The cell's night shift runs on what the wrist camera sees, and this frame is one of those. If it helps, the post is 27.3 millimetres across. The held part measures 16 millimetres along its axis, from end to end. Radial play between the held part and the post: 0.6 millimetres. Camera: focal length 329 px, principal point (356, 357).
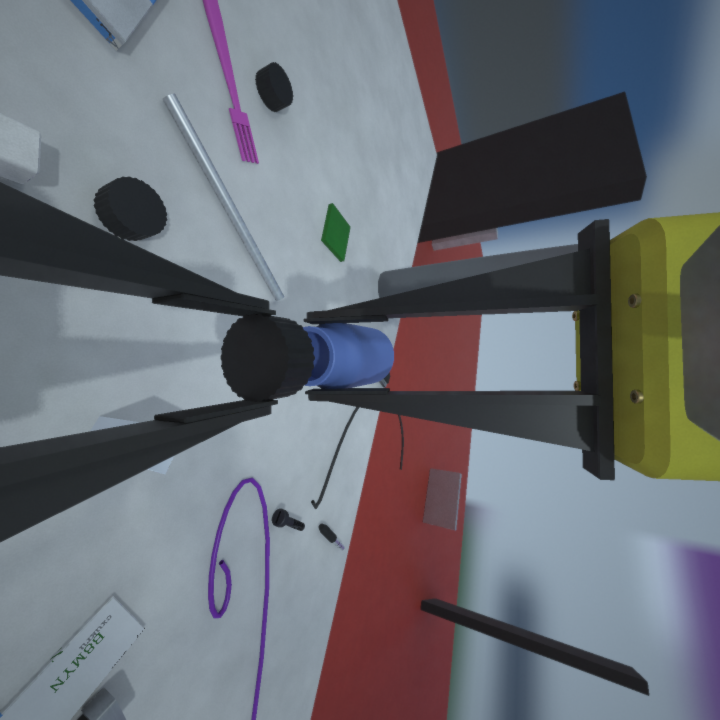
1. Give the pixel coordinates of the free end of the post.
(308, 356)
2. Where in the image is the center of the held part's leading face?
(281, 357)
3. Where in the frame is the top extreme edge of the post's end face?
(307, 327)
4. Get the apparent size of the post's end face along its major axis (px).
58
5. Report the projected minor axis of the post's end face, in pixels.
48
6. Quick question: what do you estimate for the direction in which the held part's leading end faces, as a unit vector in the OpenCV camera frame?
[0.43, -0.01, 0.90]
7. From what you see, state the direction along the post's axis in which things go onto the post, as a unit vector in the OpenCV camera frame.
[0.43, -0.01, 0.90]
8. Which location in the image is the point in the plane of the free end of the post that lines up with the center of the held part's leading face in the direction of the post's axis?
(304, 357)
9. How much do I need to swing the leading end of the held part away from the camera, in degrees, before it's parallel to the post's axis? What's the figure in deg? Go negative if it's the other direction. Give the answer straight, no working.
0
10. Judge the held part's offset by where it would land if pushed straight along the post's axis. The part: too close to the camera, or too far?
Too far
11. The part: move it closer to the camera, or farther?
Closer
